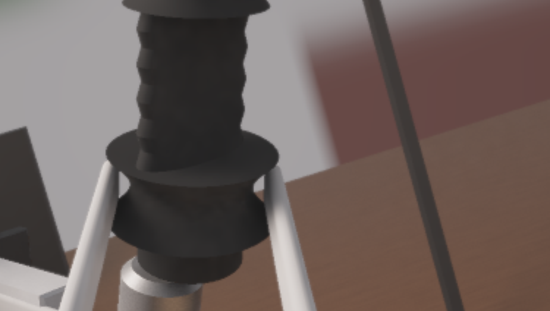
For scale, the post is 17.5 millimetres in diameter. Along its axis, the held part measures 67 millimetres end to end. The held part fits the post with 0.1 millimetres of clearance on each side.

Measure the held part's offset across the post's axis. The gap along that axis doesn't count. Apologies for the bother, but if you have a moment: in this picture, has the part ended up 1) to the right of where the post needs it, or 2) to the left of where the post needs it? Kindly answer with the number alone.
1

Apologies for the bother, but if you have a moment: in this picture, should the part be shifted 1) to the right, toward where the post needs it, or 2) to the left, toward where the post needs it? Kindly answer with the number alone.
2

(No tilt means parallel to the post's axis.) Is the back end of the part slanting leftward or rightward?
It slants leftward.

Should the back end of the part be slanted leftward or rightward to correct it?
It should be slanted rightward.
